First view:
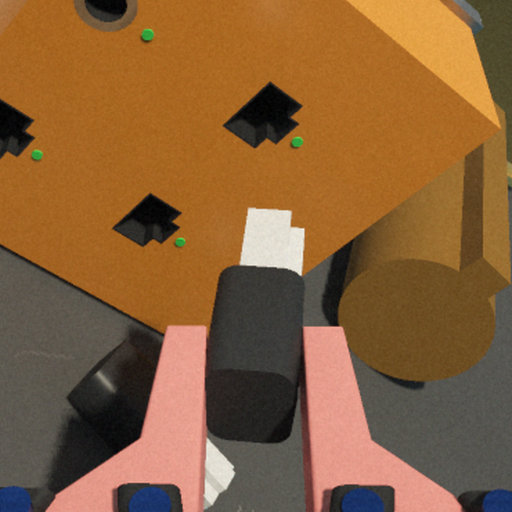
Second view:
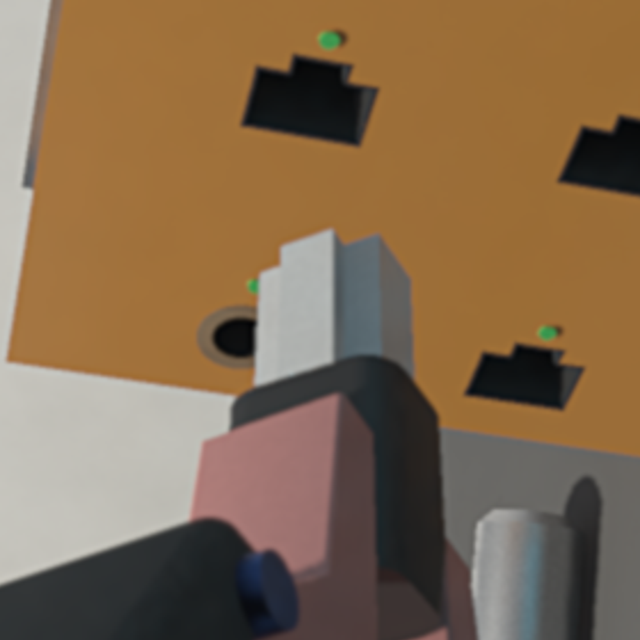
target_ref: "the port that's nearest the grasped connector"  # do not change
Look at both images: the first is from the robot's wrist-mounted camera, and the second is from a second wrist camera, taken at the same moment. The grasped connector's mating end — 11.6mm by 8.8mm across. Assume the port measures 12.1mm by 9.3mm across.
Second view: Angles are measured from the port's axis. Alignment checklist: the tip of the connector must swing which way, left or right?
left

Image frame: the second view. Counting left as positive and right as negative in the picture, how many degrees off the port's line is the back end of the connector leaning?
2°

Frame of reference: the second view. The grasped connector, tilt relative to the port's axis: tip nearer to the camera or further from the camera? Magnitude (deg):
nearer, 6°

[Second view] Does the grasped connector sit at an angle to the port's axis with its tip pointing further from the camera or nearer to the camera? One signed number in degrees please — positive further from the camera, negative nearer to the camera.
-6

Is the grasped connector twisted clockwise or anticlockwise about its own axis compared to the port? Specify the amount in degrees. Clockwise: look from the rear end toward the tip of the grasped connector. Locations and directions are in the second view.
anticlockwise, 41°

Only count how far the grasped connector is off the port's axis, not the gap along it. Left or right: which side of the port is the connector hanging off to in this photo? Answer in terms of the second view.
right

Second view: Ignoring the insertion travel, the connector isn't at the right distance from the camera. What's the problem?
It's too close to the camera.
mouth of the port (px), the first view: (262, 116)
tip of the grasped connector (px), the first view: (269, 237)
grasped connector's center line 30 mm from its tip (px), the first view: (251, 382)
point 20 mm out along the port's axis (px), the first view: (261, 189)
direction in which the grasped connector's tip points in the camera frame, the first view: [0.11, -0.62, 0.78]
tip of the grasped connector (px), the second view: (335, 273)
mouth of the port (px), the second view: (309, 107)
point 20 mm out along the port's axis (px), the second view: (313, 234)
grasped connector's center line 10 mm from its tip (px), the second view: (335, 362)
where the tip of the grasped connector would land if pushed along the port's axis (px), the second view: (326, 87)
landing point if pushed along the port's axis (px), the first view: (269, 128)

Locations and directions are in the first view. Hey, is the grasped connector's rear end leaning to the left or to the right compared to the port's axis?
left

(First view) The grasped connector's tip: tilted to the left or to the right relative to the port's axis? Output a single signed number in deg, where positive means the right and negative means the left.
4
